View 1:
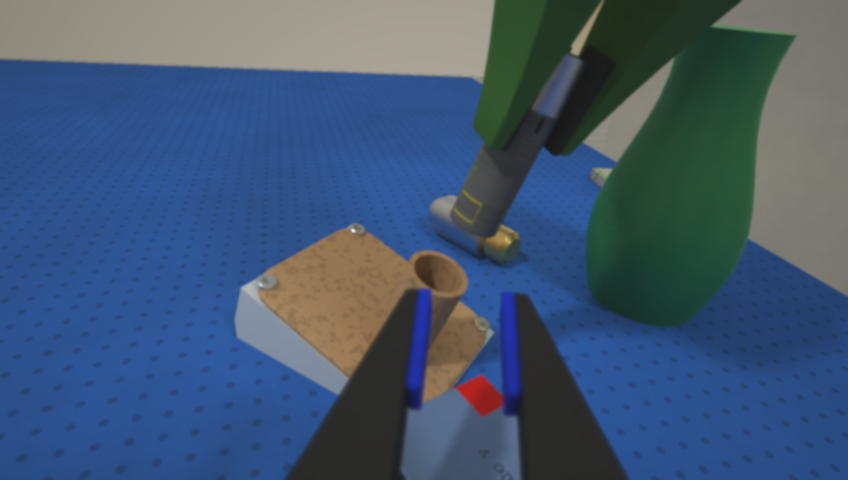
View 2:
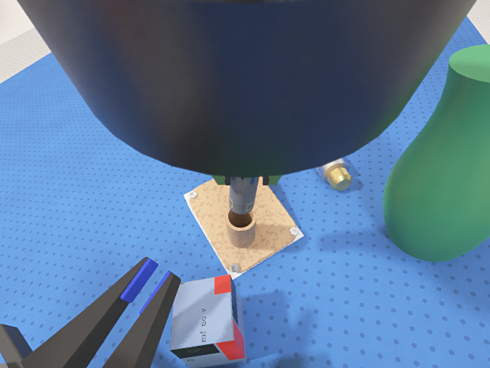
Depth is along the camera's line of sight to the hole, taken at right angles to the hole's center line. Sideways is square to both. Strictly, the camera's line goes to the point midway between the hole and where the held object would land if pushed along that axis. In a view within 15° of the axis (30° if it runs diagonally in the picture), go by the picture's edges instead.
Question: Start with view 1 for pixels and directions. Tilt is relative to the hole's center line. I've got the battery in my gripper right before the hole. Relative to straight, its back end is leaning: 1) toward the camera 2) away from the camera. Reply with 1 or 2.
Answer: 2
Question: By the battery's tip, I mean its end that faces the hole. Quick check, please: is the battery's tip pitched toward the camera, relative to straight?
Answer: Yes
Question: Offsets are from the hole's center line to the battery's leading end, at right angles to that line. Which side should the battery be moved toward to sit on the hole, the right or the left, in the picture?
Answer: left
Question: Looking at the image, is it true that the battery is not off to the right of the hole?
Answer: No
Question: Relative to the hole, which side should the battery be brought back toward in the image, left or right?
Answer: Left
